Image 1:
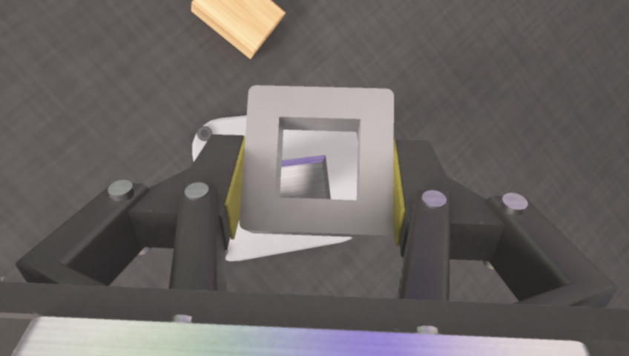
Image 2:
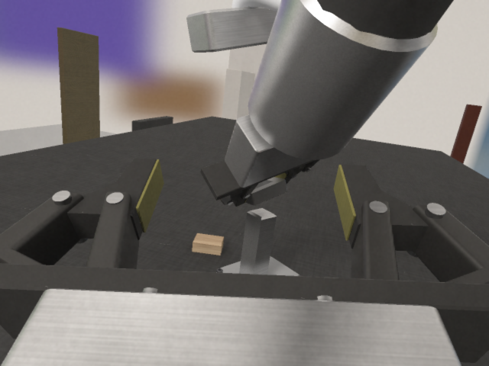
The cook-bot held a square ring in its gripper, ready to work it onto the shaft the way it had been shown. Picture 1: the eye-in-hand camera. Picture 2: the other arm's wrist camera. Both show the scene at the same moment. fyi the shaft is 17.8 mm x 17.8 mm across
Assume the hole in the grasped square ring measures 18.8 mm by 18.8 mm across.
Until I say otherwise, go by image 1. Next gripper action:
Tilt the square ring's back end 17 degrees right and 12 degrees down in the image, pivoting on its leading end. Twist it 11 degrees counterclockwise, as seen from its back end. Move the square ring 1.7 mm left and 6.6 mm down in the image. Then slide it straight on.
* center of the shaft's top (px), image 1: (300, 190)
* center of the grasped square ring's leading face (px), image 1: (319, 167)
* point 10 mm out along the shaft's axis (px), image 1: (309, 193)
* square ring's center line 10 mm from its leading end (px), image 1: (318, 158)
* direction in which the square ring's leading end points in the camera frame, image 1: [0.03, 0.20, 0.98]
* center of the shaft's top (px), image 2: (262, 212)
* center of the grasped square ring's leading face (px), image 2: (261, 195)
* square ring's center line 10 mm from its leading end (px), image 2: (258, 184)
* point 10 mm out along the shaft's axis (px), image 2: (263, 201)
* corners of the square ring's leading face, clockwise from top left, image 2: (235, 199), (266, 185), (288, 191), (254, 206)
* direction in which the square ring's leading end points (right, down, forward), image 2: [0.24, 0.93, 0.27]
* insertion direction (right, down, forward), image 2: [-0.12, 0.95, 0.30]
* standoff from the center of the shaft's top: 12.9 mm
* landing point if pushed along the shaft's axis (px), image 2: (259, 209)
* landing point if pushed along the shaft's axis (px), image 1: (306, 167)
